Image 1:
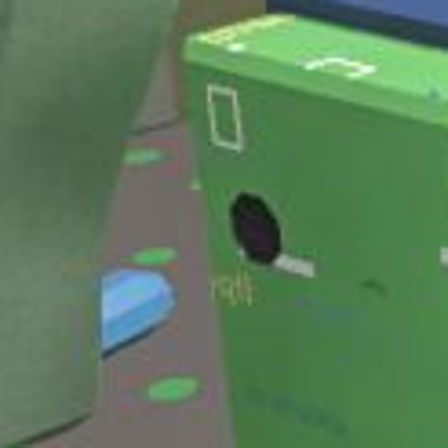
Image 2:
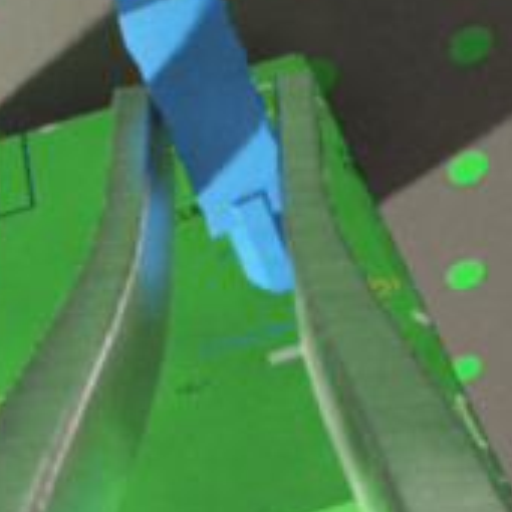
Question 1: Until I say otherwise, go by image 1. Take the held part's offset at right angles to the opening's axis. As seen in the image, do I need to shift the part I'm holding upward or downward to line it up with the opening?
upward
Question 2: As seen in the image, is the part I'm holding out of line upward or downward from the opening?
downward
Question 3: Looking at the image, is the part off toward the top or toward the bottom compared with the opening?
It's off toward the bottom of the image.
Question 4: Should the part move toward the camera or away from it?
away
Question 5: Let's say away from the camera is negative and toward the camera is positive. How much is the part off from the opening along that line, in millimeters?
+5 mm
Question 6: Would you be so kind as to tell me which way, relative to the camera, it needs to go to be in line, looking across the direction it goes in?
Away from the camera
